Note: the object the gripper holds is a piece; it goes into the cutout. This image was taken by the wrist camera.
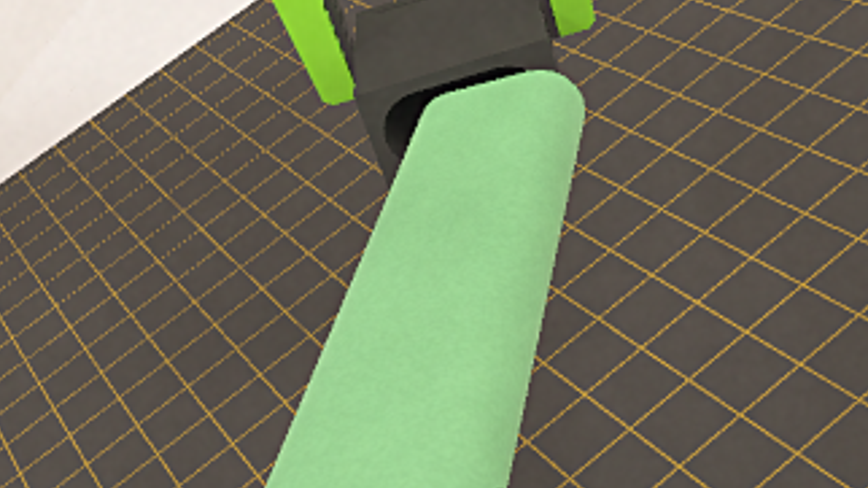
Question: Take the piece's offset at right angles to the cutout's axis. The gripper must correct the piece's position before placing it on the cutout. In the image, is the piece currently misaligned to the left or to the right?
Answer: To the right
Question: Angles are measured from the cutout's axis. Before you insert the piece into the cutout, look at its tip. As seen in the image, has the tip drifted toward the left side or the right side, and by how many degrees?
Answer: The right side, 12.2 degrees
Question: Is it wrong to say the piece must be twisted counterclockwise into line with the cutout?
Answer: Yes
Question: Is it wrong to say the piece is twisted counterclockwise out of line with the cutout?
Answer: No
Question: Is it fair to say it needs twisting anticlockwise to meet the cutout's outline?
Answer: No
